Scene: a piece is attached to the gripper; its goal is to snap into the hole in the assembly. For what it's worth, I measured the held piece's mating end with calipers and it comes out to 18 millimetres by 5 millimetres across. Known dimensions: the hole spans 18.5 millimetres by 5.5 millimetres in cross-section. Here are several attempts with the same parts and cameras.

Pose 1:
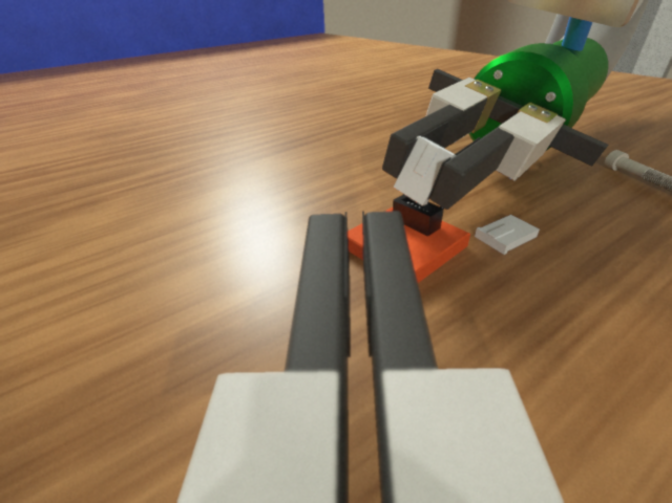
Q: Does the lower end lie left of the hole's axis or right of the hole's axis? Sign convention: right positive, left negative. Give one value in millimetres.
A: -5
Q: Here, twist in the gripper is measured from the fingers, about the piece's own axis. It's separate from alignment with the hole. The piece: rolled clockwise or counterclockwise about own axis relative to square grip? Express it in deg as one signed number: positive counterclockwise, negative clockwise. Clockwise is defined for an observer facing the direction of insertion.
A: 0
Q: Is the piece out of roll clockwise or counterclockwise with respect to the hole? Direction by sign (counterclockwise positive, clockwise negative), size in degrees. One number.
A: 9
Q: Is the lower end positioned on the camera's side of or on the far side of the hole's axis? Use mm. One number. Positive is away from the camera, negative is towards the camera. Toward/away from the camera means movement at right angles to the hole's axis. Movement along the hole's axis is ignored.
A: -5
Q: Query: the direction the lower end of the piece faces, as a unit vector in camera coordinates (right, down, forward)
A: [-0.38, 0.80, 0.46]

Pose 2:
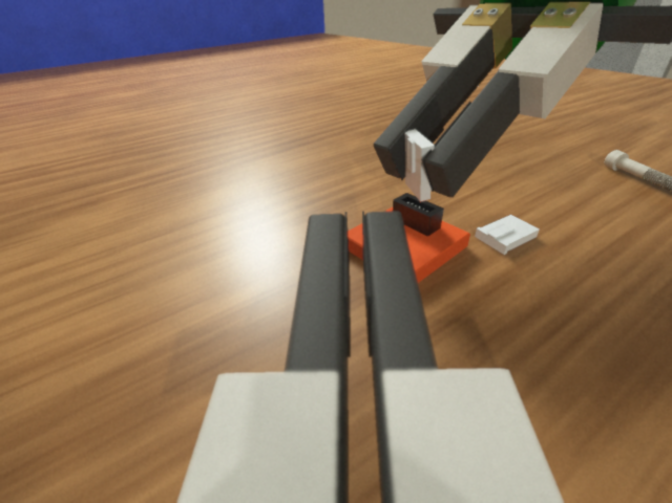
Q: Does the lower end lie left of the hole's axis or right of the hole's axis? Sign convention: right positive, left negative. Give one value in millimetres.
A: -1
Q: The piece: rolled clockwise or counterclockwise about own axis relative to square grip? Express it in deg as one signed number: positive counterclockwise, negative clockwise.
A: -28
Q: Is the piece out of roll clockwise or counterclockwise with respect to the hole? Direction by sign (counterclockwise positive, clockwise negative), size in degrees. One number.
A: -28
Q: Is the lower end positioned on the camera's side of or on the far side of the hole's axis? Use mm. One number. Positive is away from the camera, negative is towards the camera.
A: -9
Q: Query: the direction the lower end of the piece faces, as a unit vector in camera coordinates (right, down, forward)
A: [0.13, 0.76, 0.64]
